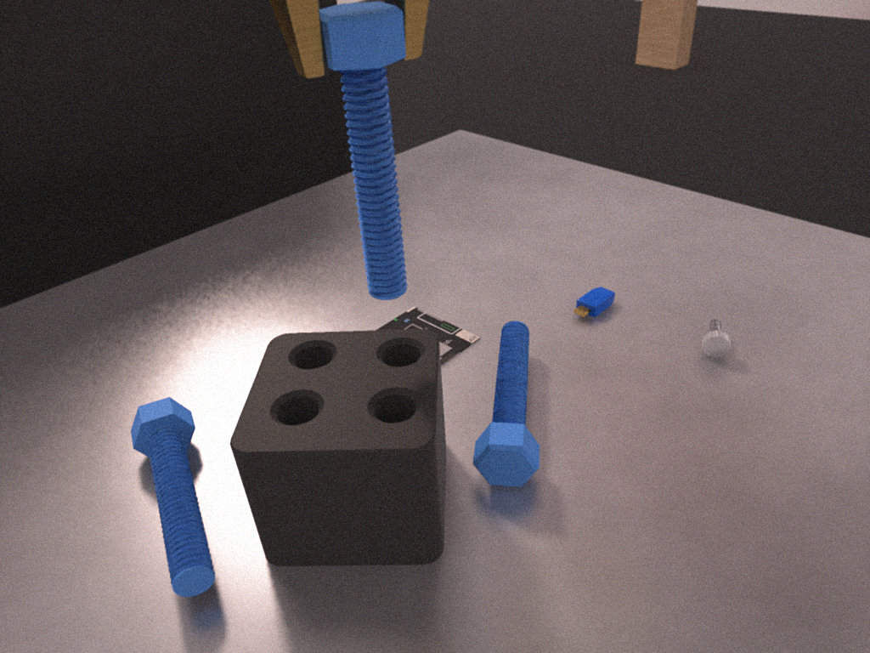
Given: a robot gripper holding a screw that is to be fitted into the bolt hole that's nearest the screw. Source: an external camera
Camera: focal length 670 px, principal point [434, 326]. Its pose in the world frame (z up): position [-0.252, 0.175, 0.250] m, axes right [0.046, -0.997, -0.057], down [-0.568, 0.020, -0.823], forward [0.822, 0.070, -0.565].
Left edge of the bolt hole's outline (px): [380, 353]
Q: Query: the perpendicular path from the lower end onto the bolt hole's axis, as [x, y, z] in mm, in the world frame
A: [-5.1, -3.2, 0.0]
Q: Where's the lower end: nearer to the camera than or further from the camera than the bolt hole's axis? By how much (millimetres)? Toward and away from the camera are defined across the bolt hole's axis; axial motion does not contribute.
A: Further, 5.5 mm
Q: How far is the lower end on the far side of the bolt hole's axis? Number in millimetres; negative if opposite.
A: 5.5
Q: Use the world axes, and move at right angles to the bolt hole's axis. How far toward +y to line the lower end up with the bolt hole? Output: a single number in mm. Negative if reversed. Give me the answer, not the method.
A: -3.2
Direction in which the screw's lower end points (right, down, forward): [0.06, 0.82, 0.57]
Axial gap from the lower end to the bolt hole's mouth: 26.6 mm
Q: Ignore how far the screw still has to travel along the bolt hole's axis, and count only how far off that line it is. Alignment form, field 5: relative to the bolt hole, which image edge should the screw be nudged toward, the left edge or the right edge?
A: Right edge
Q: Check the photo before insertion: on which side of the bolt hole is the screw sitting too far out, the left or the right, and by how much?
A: The left, 2.4 mm
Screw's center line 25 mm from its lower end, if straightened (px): [381, 233]
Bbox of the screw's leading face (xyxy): [370, 281, 405, 300]
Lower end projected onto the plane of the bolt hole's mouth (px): [394, 344]
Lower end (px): [387, 290]
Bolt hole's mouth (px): [400, 351]
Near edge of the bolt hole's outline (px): [401, 363]
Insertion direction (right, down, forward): [0.06, 0.82, 0.57]
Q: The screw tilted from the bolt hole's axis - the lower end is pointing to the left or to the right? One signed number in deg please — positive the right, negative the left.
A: 0
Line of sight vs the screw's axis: 59 degrees
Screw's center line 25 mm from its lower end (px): [381, 233]
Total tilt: 0 degrees
